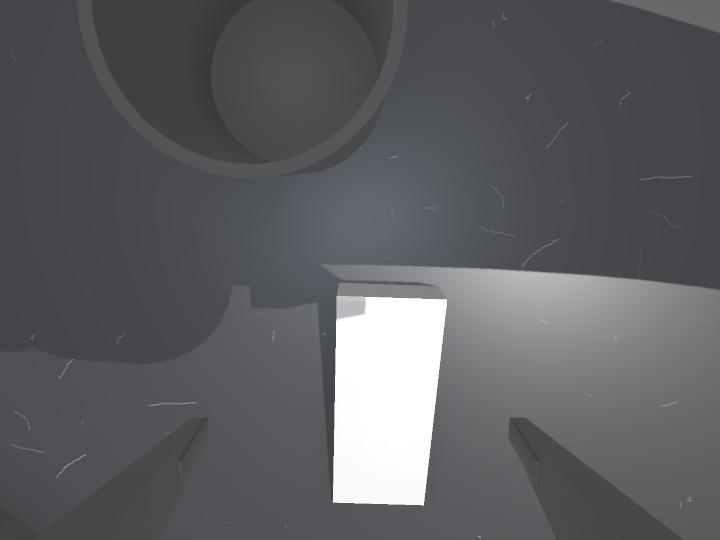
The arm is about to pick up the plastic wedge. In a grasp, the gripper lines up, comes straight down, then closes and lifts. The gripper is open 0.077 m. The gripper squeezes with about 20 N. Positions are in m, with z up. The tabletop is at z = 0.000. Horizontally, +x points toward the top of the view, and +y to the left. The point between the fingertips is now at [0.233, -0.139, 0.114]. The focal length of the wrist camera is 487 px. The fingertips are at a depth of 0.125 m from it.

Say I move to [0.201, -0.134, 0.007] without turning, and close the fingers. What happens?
A finger hits the plastic wedge on the way in.

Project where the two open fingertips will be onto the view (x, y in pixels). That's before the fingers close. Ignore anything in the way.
[269, 373] and [428, 373]

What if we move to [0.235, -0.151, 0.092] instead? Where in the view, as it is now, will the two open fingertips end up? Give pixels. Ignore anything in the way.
[272, 384] and [528, 384]
